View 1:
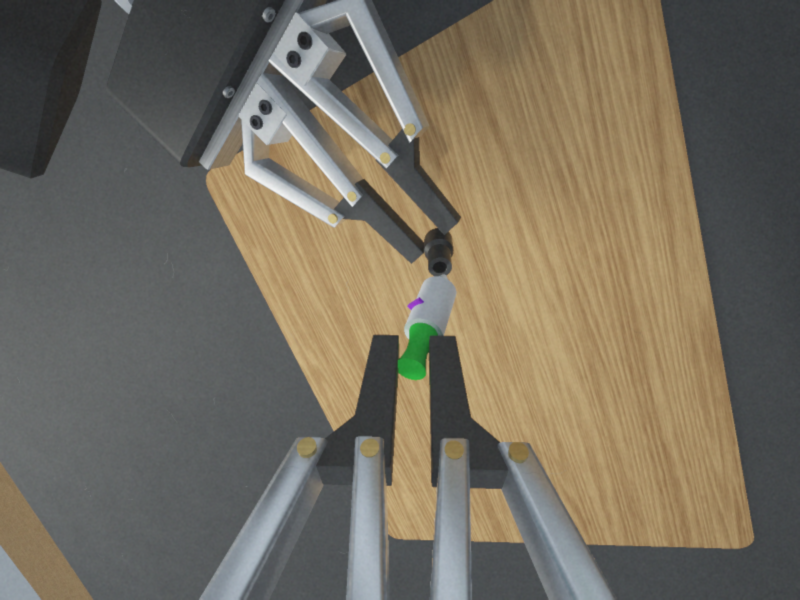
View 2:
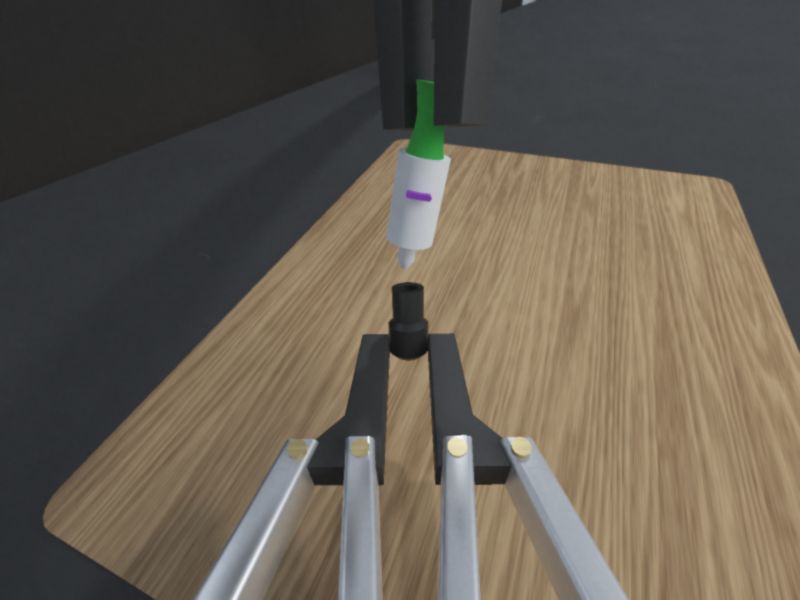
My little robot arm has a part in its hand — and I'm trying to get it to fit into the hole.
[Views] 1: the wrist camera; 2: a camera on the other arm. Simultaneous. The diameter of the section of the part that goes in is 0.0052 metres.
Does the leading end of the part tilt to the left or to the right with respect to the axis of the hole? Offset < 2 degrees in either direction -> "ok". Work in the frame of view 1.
Right

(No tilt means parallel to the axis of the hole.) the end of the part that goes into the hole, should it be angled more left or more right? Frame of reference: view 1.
left

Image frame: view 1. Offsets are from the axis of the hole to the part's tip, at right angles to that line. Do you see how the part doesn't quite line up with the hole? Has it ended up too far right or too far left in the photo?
It's ended up too far right.

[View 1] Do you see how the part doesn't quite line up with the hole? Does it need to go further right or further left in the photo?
It needs to go further left.

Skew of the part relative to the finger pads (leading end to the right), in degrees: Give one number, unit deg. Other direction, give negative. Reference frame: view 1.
15

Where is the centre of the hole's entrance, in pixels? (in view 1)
(440, 267)

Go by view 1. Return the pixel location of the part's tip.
(444, 276)

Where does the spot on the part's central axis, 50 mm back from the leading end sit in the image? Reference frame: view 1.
(410, 369)

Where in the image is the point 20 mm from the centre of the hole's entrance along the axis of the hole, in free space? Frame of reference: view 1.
(442, 297)

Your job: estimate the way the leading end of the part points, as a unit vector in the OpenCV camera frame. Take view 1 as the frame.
[0.28, -0.63, 0.72]

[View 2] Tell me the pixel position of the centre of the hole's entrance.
(407, 287)

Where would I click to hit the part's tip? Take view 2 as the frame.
(404, 267)

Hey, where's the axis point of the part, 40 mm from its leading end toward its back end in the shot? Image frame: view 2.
(429, 129)

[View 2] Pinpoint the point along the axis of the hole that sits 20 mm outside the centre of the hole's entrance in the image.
(406, 224)

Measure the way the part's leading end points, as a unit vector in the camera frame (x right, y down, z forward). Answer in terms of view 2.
[-0.16, 0.83, 0.54]

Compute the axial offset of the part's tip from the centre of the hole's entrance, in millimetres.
6.3 mm

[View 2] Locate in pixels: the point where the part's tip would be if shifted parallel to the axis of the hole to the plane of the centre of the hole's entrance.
(404, 286)

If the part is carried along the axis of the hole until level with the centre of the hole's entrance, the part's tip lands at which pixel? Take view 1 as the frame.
(443, 267)
